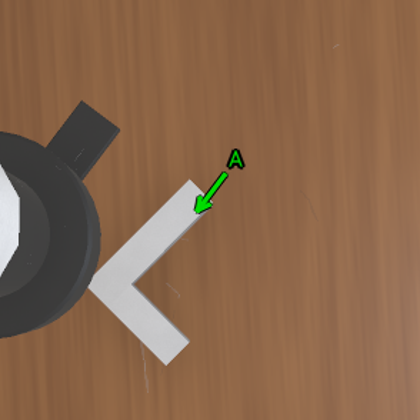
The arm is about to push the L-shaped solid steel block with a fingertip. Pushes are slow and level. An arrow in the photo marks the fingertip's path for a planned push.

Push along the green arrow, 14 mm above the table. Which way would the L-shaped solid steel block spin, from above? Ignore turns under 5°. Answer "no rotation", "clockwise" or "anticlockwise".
no rotation

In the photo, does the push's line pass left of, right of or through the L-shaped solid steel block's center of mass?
Through it
